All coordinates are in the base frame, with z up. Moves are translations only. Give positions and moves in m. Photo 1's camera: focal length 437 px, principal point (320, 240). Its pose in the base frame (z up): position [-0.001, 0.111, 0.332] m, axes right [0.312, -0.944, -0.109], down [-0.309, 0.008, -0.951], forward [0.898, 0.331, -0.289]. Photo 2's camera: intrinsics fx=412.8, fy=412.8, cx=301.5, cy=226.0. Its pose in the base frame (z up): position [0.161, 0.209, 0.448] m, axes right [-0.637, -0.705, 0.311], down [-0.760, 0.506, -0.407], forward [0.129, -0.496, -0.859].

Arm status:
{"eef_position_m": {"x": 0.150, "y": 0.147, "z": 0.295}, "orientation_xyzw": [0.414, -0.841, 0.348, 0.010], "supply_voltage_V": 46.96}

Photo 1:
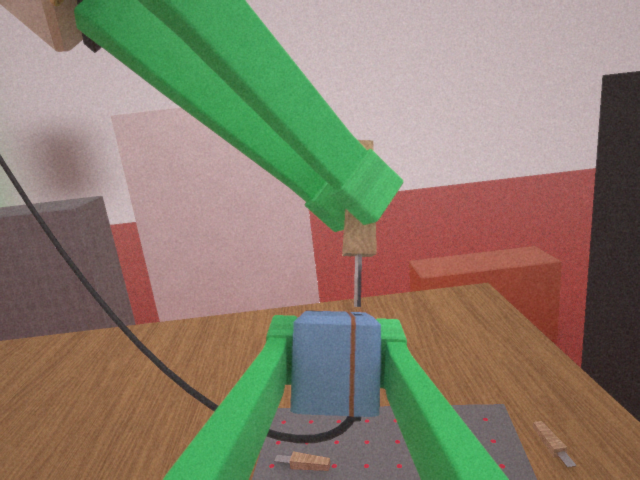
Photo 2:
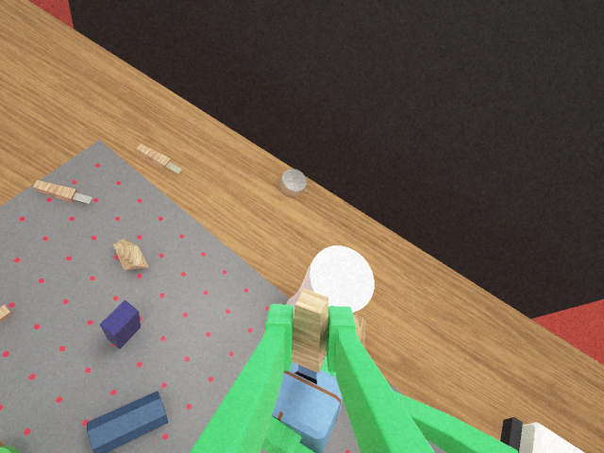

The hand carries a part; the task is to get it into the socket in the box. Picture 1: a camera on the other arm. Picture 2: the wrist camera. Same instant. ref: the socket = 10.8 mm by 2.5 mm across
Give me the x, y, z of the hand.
{"x": 0.150, "y": 0.147, "z": 0.295}
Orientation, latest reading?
[0.414, -0.841, 0.348, 0.010]
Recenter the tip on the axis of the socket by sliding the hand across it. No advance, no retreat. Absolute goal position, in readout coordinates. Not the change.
{"x": 0.150, "y": 0.147, "z": 0.295}
